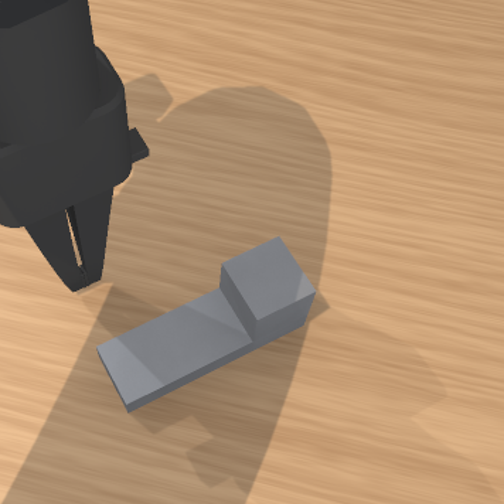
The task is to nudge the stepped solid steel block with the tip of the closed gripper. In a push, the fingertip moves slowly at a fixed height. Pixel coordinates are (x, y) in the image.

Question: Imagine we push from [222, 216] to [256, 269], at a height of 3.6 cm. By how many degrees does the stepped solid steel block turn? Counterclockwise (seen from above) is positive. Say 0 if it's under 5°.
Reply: -8
